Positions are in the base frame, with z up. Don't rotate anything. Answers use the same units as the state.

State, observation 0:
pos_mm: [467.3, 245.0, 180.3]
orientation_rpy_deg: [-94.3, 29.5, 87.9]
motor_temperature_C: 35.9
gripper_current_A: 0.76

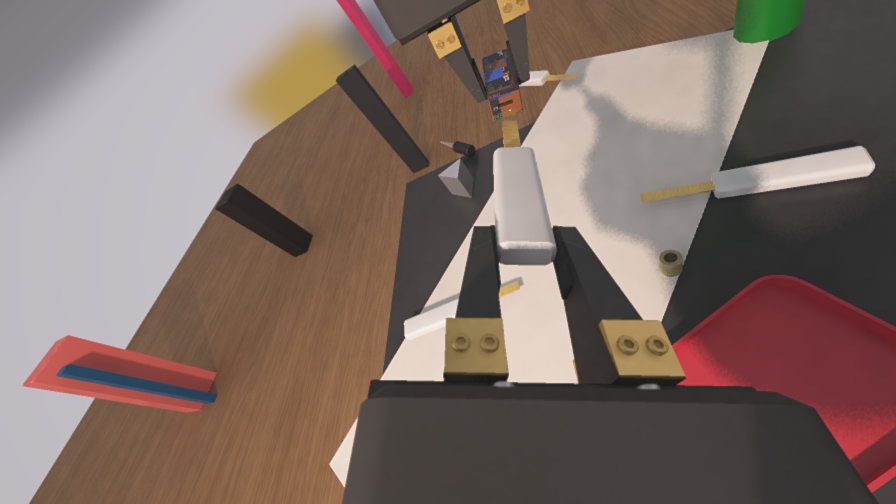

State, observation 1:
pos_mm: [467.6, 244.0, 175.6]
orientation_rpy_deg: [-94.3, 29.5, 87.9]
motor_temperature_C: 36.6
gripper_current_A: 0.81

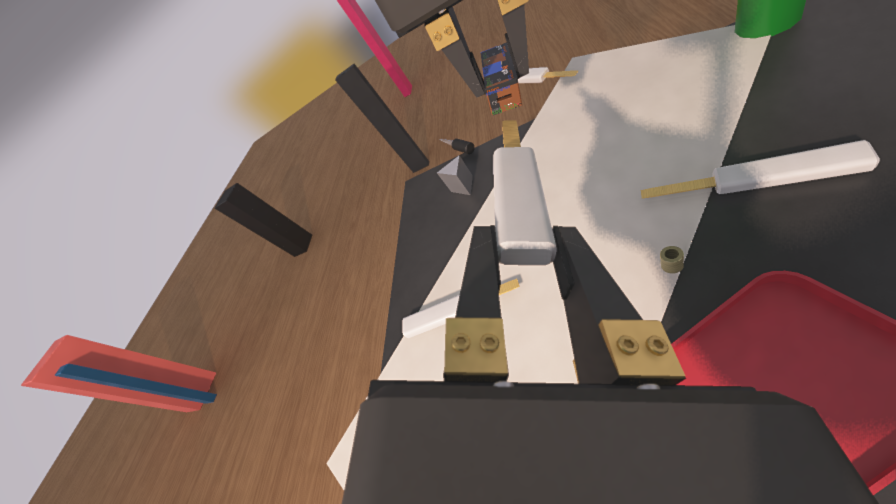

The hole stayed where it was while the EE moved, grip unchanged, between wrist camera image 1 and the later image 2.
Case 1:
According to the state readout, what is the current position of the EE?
[467.6, 244.0, 175.6]
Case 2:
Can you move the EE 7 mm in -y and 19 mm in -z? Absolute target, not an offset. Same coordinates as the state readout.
[467.6, 237.0, 156.6]
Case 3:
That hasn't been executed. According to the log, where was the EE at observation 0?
[467.3, 245.0, 180.3]
